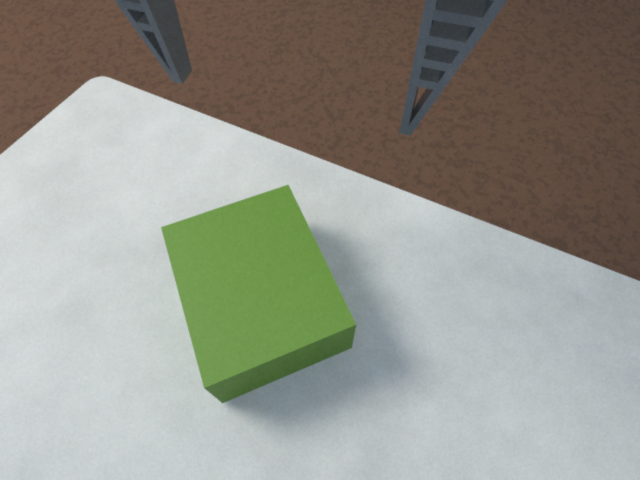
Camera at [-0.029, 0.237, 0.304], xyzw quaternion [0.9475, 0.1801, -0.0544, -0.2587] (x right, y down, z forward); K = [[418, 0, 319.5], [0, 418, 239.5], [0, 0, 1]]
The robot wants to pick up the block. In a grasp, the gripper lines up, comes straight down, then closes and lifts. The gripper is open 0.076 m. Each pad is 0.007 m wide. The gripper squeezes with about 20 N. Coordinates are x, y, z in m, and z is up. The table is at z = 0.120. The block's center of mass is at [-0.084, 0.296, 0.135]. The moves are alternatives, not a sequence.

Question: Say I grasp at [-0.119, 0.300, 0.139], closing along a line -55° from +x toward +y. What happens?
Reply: A finger hits the block on the way in.

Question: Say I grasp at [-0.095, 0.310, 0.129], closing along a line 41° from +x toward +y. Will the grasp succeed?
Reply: Yes

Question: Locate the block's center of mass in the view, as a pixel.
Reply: [257, 288]

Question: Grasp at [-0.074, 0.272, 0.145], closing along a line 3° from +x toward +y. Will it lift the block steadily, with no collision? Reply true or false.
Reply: false

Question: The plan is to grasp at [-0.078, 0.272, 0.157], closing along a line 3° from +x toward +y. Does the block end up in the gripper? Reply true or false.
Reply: false

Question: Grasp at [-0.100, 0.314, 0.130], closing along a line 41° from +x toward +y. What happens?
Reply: It's held firmly, and lifts cleanly.

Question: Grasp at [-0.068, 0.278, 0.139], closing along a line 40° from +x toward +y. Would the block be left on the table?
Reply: No
